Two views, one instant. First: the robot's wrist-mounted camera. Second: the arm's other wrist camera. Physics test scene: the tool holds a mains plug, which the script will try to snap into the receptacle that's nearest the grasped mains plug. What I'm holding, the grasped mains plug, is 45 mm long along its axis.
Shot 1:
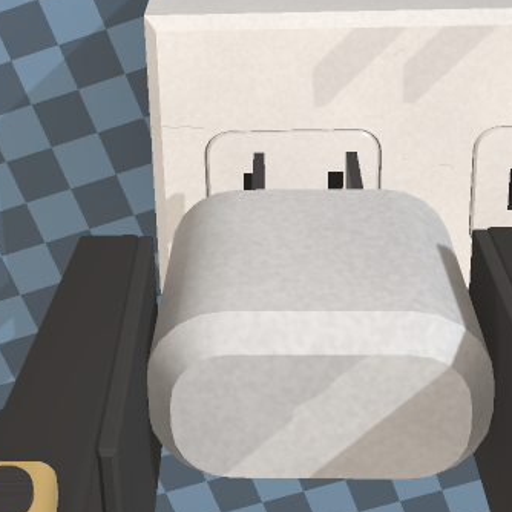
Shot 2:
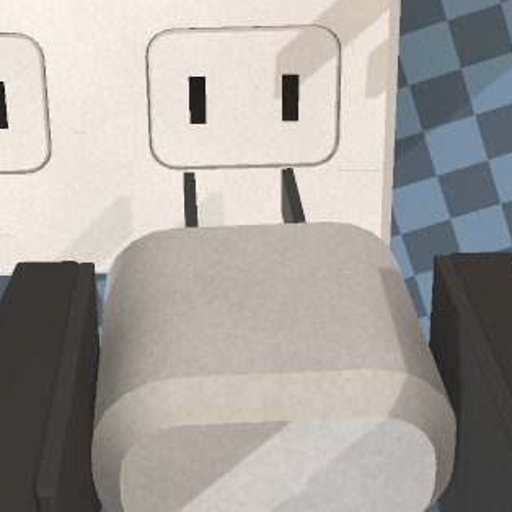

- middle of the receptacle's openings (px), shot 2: (244, 99)
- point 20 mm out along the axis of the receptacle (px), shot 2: (253, 174)
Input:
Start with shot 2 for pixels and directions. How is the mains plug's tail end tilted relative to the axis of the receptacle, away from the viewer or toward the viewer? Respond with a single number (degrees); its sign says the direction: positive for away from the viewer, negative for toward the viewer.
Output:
2
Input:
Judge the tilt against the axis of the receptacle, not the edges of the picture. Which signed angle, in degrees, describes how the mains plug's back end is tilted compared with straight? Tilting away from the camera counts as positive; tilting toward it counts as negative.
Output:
+2°
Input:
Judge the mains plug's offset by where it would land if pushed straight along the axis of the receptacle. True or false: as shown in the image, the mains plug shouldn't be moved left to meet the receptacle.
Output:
True
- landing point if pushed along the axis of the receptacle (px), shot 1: (302, 141)
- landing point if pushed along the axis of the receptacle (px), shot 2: (234, 156)
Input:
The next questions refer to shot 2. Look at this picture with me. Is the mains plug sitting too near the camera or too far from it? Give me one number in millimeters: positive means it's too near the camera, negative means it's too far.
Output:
-9 mm
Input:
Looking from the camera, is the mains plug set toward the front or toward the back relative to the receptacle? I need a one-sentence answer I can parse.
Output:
It is set toward the back.
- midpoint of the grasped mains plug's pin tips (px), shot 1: (305, 171)
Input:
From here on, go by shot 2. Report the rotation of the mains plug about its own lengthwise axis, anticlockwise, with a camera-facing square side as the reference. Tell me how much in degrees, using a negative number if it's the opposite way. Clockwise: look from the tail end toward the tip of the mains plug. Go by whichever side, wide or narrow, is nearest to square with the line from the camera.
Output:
-6
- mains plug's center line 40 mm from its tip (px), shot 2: (271, 433)
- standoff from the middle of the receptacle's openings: 9 mm
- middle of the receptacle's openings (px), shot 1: (293, 193)
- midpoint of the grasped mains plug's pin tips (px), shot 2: (238, 189)
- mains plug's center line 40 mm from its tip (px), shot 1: (317, 376)
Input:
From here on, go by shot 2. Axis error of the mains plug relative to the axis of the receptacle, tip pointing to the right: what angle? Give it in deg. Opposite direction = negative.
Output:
-1
